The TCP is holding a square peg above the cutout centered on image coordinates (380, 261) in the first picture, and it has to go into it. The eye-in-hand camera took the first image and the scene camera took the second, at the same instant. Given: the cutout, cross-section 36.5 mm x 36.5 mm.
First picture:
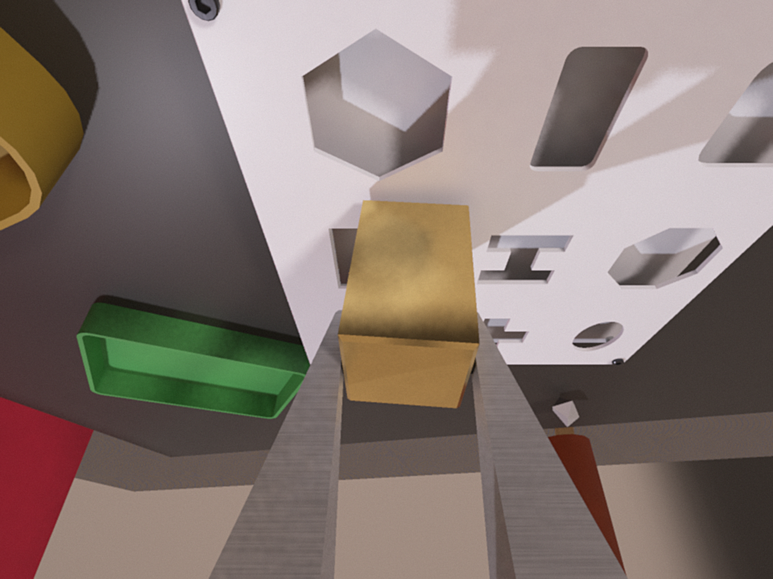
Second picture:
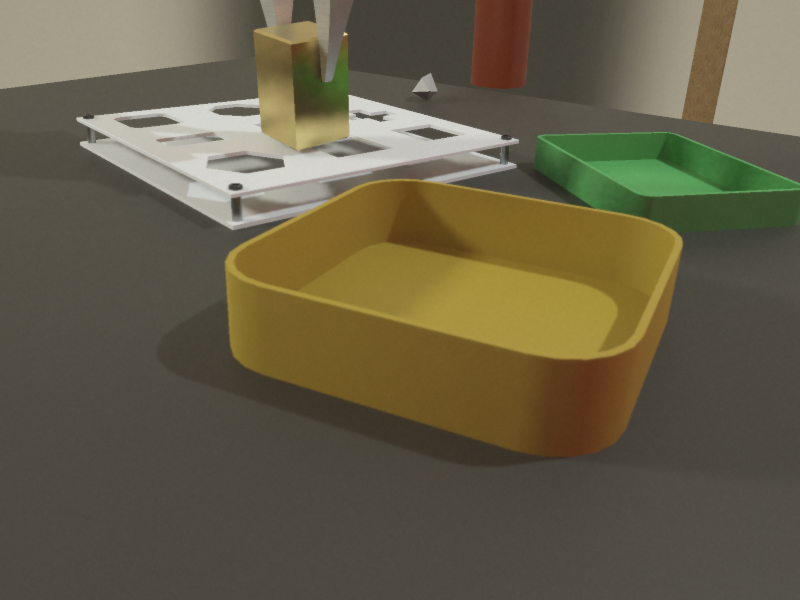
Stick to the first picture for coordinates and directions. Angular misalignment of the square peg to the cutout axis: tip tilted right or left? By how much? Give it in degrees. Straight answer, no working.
4° right
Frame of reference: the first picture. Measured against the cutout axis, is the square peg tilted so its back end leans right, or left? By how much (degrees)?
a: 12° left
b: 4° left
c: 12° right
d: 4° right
b
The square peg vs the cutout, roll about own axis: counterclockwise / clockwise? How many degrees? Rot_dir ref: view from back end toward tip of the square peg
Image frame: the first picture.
0°
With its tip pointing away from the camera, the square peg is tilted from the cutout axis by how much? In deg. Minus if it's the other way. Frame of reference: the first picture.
5
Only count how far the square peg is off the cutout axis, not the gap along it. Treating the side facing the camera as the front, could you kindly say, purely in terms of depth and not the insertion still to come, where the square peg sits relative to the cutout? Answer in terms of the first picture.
In front of it
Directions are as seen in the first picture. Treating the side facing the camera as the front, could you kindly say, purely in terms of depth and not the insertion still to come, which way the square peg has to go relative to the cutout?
Toward the back
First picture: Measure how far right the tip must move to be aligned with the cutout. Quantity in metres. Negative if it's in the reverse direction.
-0.0126
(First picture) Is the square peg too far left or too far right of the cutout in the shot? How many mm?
Right, 12.6 mm
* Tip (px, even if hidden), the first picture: (412, 239)
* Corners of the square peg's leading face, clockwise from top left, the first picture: (367, 200), (464, 205), (452, 272), (369, 268)
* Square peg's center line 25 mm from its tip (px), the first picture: (410, 291)
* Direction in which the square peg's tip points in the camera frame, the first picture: [0.08, -0.76, 0.64]
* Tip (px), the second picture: (305, 136)
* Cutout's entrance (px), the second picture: (345, 145)
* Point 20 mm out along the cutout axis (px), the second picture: (345, 109)
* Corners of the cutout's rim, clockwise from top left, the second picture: (300, 143), (351, 135), (390, 148), (338, 157)
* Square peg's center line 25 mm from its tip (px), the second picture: (303, 91)
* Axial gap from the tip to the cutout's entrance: 0.0052 m
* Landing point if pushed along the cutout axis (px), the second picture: (305, 145)
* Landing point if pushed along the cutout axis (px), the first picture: (412, 229)
